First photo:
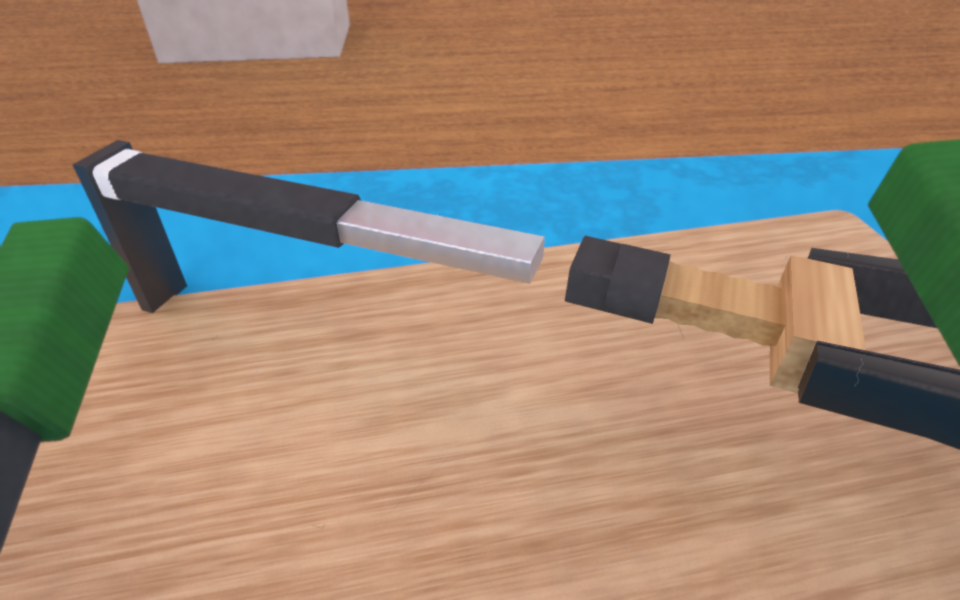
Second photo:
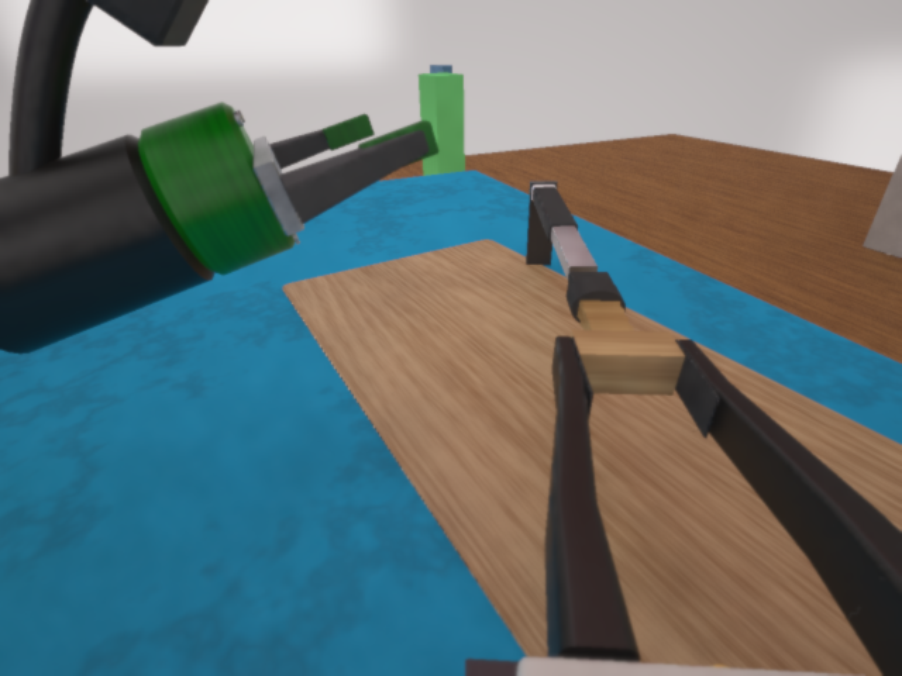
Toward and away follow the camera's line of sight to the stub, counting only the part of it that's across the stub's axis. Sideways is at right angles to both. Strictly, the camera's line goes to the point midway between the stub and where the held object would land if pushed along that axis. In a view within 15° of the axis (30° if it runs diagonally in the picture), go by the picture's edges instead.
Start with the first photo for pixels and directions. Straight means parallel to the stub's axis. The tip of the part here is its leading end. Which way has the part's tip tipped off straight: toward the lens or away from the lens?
Toward the lens, by 2°.
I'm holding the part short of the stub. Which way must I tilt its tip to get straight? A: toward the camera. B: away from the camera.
B
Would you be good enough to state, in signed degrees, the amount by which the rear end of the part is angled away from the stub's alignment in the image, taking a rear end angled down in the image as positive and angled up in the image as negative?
+2°
